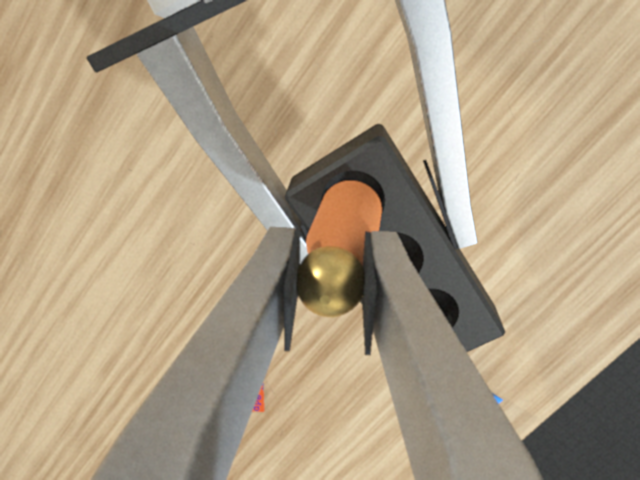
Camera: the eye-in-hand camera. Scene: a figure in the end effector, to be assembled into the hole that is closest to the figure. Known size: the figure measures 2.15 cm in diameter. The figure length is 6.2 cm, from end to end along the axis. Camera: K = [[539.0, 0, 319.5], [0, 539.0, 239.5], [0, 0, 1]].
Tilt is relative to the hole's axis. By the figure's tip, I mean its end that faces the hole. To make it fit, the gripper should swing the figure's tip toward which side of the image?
Left
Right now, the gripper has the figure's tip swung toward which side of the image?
Right
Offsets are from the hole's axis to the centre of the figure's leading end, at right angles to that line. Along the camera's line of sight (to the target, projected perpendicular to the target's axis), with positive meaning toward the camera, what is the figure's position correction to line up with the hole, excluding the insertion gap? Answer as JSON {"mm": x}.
{"mm": -0.6}
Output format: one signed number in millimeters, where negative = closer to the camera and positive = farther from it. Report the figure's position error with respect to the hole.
-0.6
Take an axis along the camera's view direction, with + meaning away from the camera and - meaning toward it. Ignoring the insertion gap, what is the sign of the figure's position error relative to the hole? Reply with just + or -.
-
